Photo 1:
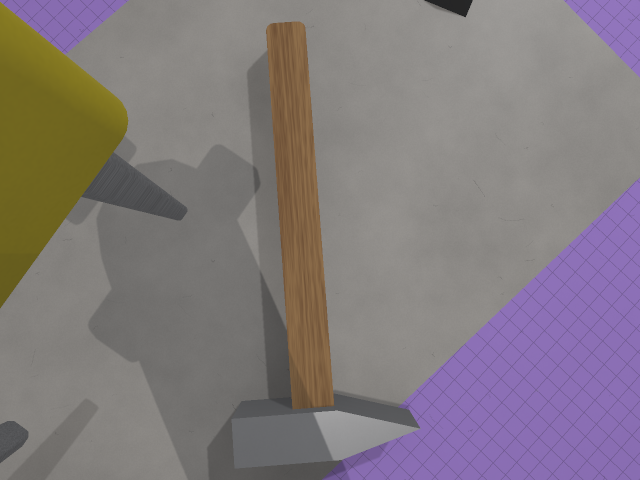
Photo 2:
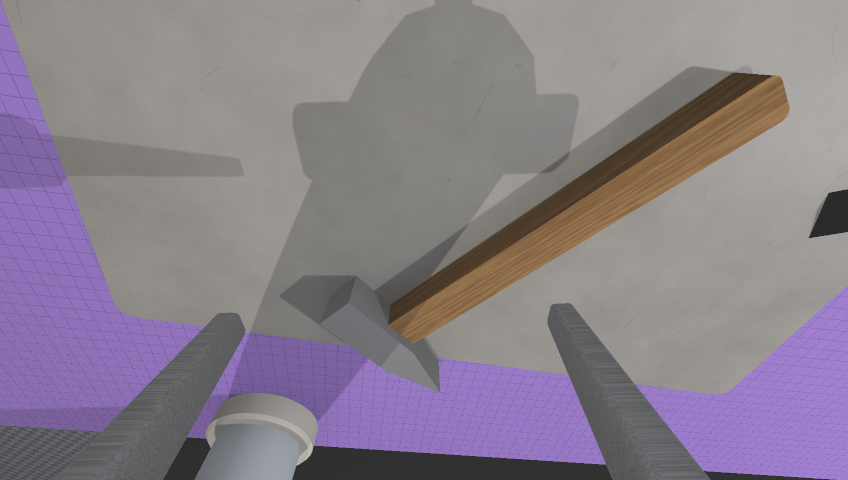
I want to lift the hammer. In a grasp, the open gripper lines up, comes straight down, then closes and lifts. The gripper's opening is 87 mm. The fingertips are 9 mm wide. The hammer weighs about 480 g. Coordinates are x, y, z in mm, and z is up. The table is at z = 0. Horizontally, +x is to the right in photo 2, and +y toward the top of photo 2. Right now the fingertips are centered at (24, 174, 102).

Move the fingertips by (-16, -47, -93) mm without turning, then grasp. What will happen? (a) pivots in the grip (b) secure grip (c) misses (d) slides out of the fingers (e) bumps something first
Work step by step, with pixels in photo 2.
Open fingertips: (310, 267) and (454, 263)
Their height above the table: 10 mm
Way in: a finger hits the hammer at (463, 275).
Answer: e

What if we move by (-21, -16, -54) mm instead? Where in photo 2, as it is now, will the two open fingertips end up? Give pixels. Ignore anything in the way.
(262, 262) and (454, 257)

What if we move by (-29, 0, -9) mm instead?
(162, 302) and (445, 293)
